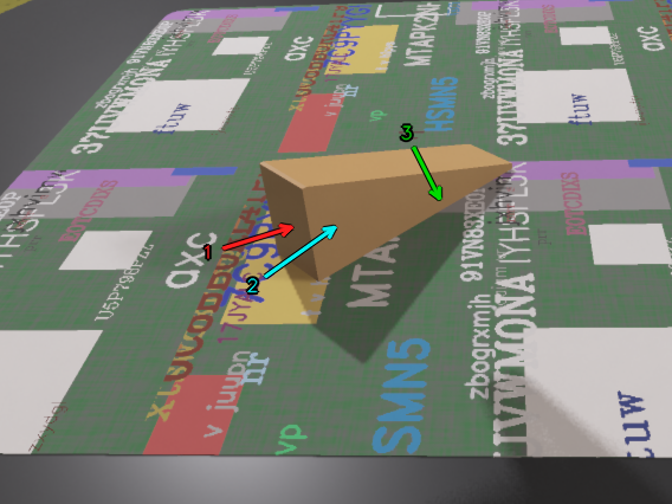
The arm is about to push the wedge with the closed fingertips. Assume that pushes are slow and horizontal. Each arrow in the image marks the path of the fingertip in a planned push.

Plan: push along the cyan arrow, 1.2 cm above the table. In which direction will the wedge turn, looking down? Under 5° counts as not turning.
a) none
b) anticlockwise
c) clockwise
a
